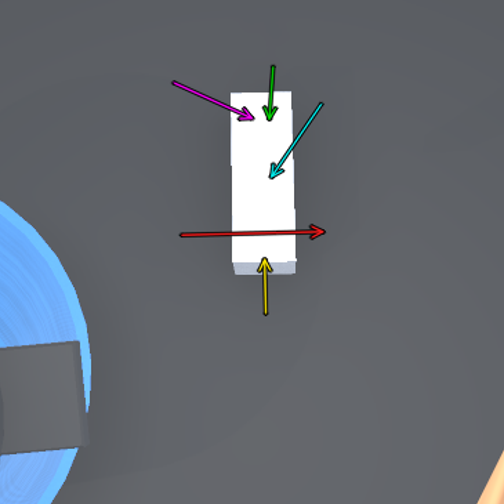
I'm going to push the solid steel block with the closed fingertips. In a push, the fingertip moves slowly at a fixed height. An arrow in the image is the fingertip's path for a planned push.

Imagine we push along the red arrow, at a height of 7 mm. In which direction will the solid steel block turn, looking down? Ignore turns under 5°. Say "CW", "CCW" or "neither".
CCW
